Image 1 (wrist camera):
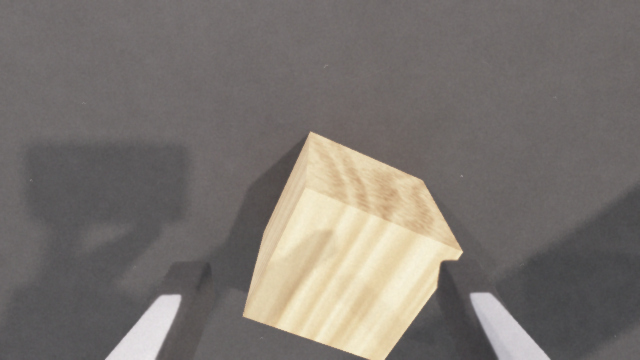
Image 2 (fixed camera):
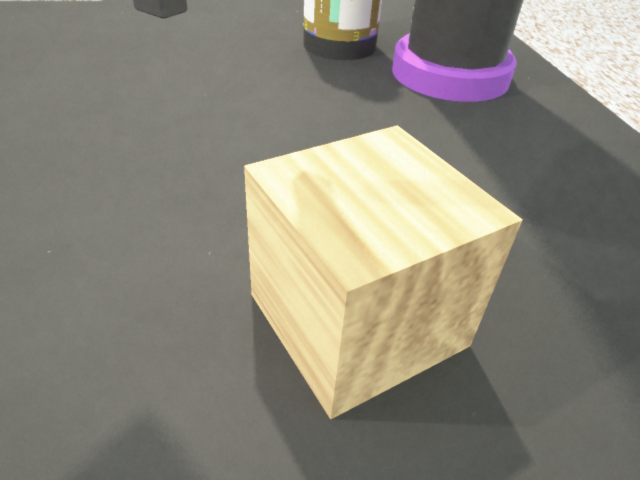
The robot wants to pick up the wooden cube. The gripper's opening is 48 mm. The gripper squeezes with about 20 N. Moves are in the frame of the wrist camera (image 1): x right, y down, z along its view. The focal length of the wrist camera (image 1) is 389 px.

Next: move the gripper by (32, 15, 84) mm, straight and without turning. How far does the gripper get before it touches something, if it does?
About 70 mm

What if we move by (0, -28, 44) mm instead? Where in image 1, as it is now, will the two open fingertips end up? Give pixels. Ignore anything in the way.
(250, 161) and (396, 159)
